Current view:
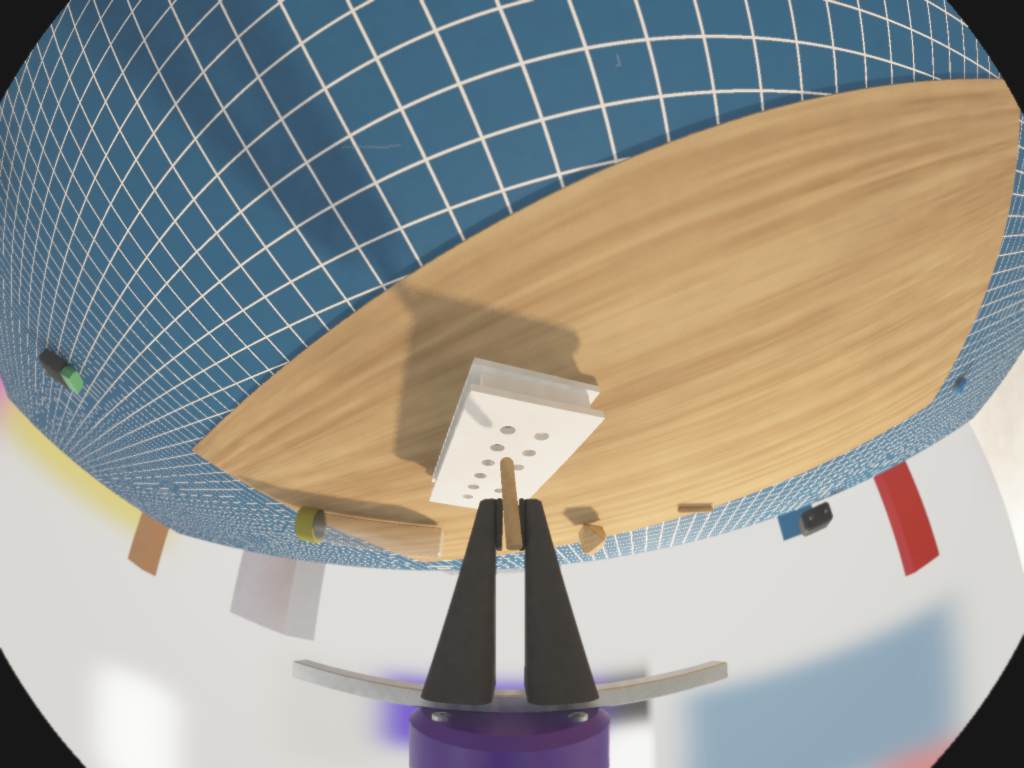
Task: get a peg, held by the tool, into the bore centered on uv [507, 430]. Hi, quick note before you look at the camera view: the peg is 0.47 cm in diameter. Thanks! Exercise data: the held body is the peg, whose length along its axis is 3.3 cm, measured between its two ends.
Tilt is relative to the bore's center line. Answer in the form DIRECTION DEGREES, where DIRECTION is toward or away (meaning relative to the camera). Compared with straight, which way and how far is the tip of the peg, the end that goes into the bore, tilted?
away 8

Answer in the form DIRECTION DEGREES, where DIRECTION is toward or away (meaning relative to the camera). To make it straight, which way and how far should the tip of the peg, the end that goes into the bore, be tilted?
toward 8

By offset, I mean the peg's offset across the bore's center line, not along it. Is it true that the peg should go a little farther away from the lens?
No

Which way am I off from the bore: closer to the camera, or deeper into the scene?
Deeper into the scene.

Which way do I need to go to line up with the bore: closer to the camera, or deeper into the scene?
Closer to the camera.

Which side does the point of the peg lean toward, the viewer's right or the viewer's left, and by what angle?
The viewer's left, 4°
